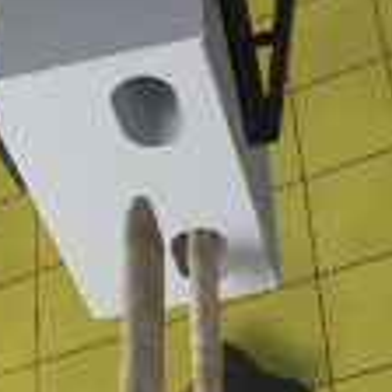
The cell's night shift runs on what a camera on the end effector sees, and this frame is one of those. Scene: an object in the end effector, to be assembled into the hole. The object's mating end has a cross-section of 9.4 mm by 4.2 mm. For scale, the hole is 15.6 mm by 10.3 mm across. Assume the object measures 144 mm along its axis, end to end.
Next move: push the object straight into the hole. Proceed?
Yes. It's lined up and straight, so push it straight in.

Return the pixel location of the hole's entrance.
[148, 112]

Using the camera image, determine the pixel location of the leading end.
[144, 209]

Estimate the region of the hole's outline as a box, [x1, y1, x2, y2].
[110, 76, 185, 146]

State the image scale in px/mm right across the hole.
6.4

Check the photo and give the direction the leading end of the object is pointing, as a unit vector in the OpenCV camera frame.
[0.00, -0.77, 0.64]

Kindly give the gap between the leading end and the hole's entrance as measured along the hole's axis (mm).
22 mm

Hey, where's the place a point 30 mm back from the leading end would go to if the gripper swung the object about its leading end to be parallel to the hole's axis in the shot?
[144, 383]
